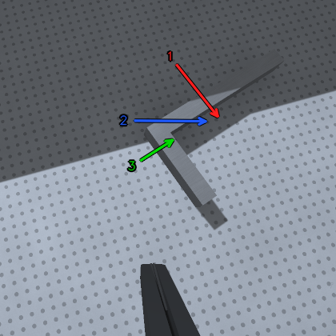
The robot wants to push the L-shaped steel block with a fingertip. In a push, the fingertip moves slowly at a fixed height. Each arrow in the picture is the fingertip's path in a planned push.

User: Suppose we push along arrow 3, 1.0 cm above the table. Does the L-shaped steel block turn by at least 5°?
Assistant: No
